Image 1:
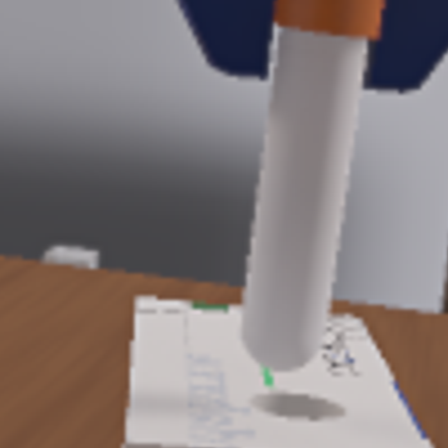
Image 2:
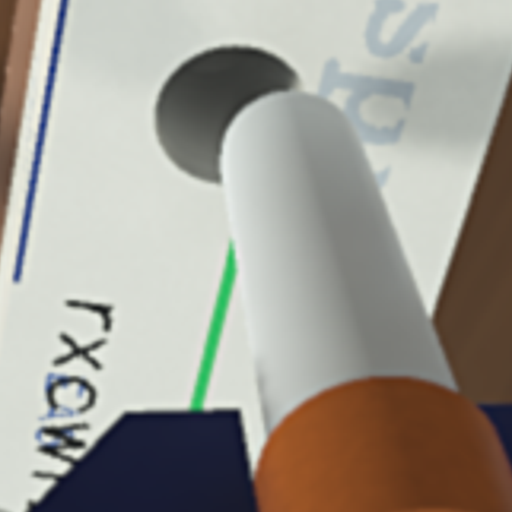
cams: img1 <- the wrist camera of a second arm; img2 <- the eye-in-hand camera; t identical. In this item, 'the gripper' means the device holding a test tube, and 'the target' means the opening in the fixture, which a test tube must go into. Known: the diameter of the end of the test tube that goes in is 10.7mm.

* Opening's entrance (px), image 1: [297, 406]
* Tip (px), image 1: [277, 369]
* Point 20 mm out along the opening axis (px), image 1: [314, 252]
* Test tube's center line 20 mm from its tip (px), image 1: [298, 213]
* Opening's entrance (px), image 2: [232, 116]
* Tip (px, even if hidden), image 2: [284, 131]
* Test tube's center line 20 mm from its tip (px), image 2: [319, 261]
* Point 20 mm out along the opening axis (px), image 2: [261, 245]
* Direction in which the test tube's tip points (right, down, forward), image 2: [-0.03, -0.42, 0.91]
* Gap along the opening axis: 5.0 mm
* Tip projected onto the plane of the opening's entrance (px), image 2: [276, 103]
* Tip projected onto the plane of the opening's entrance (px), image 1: [273, 407]

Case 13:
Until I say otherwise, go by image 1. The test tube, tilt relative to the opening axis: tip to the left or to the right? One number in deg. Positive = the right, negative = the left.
-2

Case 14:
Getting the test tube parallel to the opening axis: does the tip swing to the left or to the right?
Right

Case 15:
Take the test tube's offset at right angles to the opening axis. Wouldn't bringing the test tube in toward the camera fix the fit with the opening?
No

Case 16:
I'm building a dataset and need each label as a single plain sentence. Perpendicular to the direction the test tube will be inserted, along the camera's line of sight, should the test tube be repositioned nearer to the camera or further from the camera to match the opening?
It should be repositioned further from the camera.

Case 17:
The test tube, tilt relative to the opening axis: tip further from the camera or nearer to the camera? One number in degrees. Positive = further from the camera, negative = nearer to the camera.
2

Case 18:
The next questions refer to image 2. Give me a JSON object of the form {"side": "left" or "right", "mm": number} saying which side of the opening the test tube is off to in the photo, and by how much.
{"side": "right", "mm": 3.7}

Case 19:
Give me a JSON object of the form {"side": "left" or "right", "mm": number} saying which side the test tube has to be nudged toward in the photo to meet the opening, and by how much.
{"side": "left", "mm": 3.7}
